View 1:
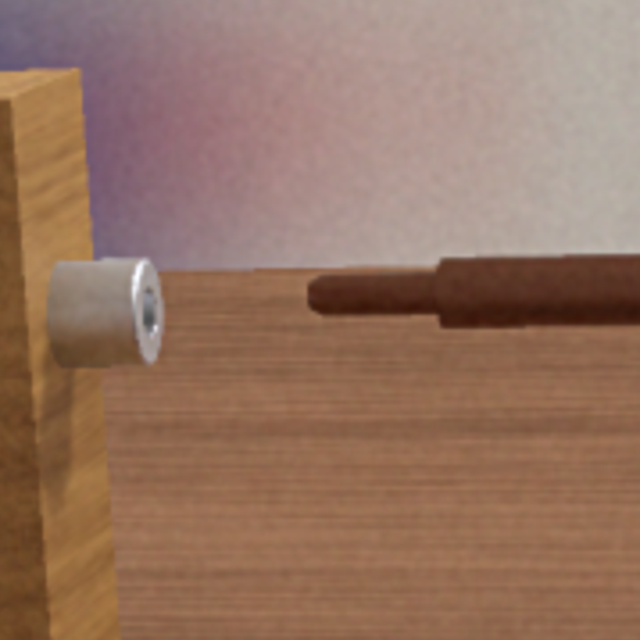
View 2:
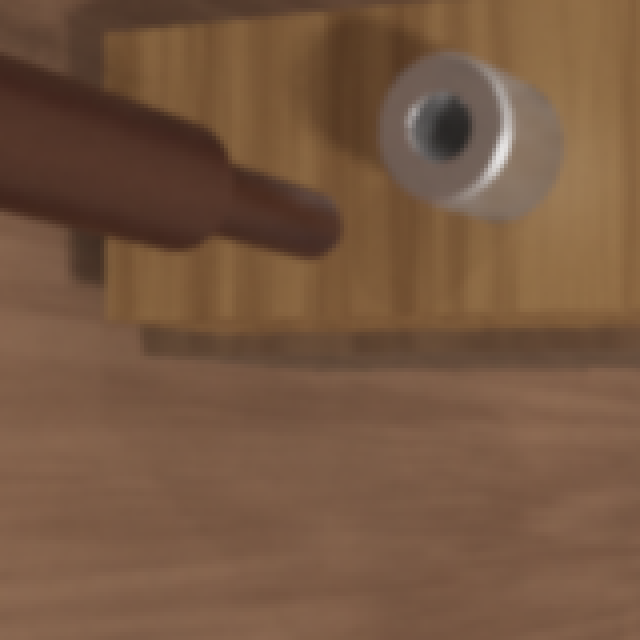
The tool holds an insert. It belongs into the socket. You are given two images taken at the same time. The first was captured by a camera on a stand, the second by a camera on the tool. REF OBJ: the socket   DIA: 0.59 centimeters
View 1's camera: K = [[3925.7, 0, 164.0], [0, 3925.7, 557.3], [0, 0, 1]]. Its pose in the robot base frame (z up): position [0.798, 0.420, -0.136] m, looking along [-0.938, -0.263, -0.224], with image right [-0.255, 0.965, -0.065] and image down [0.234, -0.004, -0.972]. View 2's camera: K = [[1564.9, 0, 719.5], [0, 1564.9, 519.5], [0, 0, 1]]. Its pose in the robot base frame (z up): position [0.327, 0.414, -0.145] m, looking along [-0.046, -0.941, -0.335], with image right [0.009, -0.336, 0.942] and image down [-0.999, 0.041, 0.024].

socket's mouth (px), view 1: (149, 312)
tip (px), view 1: (311, 295)
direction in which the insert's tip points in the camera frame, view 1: [-0.95, 0.00, 0.30]
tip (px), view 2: (322, 229)
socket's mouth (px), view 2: (440, 127)
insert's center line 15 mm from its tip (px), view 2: (191, 190)
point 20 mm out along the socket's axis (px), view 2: (302, 73)
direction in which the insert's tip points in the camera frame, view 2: [0.33, 0.00, 0.94]
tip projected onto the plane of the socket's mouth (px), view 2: (438, 256)
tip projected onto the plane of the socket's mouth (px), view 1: (172, 298)
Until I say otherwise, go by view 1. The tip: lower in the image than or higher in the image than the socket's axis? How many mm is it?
1.6 mm higher
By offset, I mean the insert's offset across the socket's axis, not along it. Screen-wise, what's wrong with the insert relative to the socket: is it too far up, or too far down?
It's too far up on the screen.
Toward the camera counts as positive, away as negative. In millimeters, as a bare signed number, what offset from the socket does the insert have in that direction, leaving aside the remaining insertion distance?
-10.7
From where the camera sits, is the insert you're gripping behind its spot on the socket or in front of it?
Behind
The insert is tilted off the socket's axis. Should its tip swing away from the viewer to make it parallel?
no
